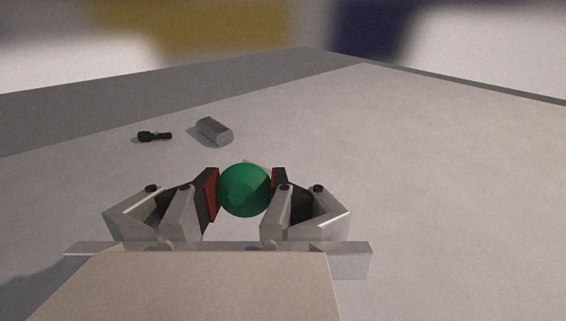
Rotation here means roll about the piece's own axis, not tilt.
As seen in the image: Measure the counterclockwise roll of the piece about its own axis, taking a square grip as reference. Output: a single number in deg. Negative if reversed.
-22
